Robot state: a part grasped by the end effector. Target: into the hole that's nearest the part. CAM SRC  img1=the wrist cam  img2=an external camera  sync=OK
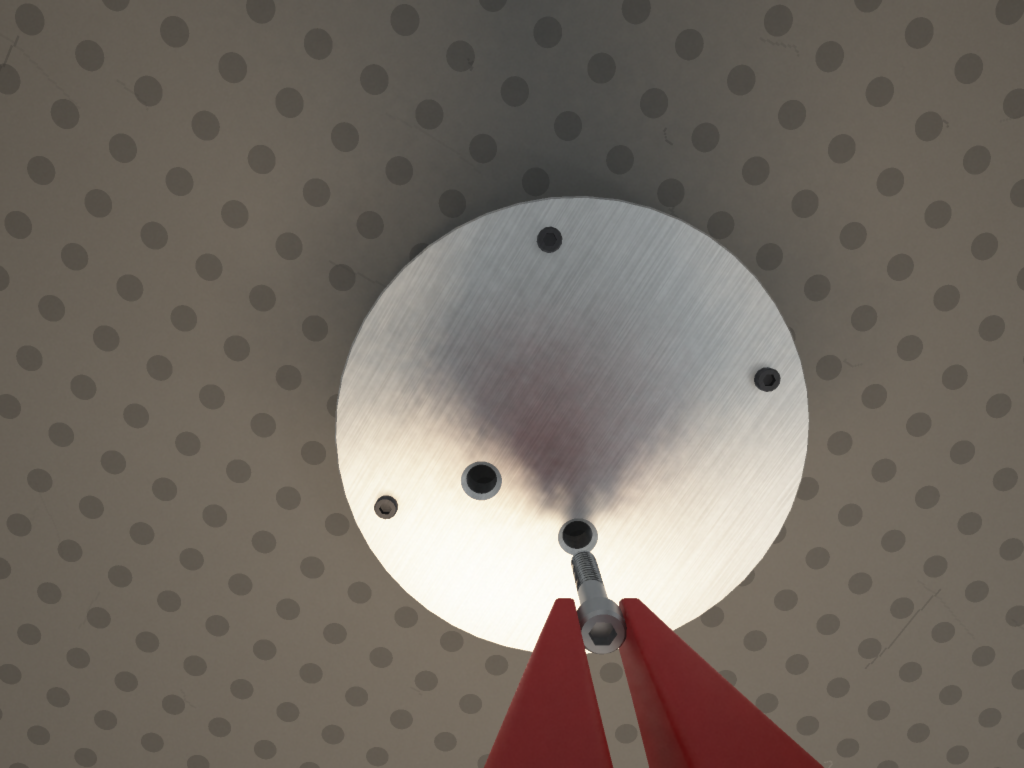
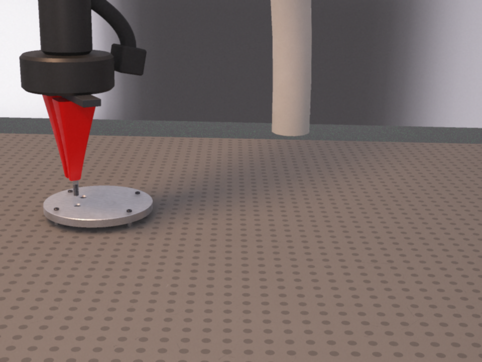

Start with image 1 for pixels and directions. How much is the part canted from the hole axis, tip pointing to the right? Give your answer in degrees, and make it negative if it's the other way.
-0.3
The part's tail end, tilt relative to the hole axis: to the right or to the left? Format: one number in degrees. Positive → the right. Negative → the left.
0.3
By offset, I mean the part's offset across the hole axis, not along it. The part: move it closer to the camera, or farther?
Closer
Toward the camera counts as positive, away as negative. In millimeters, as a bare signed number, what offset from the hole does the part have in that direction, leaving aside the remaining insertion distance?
-0.6
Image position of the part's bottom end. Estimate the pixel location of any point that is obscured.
(583, 561)
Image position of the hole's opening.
(577, 537)
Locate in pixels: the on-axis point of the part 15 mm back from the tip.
(595, 606)
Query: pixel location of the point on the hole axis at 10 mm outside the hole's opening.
(584, 560)
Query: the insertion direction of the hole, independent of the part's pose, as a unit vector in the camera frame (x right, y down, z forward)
[0.00, -0.19, 0.98]
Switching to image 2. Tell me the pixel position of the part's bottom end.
(76, 195)
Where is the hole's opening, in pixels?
(77, 205)
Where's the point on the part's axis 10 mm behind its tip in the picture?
(75, 184)
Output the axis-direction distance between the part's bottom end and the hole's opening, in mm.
9.0
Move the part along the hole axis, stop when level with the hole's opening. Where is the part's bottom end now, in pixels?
(76, 205)
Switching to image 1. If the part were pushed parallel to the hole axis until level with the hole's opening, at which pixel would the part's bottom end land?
(577, 540)
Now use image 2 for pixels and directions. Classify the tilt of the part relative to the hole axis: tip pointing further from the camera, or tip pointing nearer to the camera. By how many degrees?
0.3° further
